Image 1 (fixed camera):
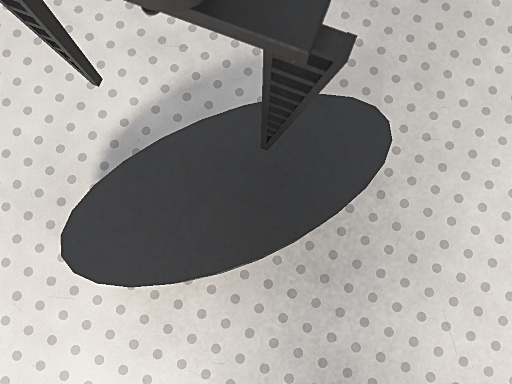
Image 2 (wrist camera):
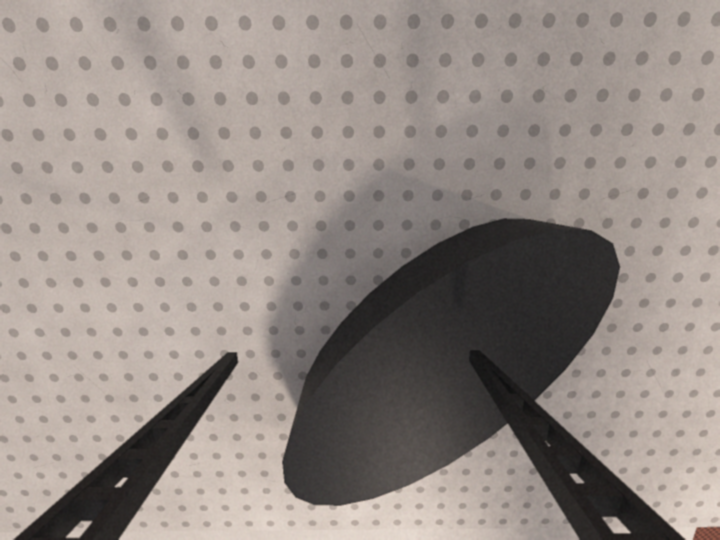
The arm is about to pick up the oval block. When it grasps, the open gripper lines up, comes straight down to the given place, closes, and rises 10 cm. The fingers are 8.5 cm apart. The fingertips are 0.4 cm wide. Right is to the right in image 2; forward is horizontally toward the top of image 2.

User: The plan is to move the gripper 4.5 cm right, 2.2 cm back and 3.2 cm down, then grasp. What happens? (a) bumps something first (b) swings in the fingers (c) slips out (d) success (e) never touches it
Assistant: a

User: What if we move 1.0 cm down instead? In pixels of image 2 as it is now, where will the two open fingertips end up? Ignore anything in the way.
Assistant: (247, 344) and (460, 342)

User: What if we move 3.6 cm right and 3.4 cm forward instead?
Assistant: (334, 266) and (586, 264)

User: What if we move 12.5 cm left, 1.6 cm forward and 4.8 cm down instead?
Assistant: (23, 277) and (191, 275)

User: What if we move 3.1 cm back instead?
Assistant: (246, 427) and (461, 425)

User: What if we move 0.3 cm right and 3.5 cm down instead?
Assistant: (272, 317) and (449, 316)

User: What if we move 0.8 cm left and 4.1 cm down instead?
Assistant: (254, 312) and (424, 311)

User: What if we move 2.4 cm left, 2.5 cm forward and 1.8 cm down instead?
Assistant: (188, 277) and (400, 275)
